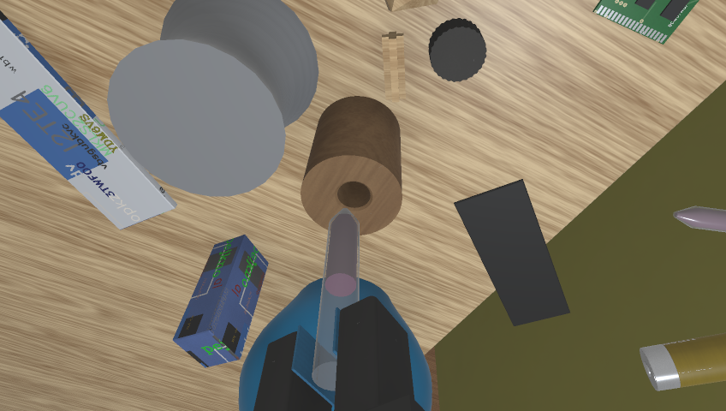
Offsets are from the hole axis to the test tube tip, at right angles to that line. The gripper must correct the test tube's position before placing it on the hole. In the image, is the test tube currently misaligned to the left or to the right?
To the left
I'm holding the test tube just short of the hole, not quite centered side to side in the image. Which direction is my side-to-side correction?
Rightward.
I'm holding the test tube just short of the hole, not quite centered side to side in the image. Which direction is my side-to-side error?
Leftward.
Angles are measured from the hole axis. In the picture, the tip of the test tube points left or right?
left
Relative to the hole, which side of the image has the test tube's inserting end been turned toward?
Left
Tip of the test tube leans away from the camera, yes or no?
Yes
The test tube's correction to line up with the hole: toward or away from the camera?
Toward
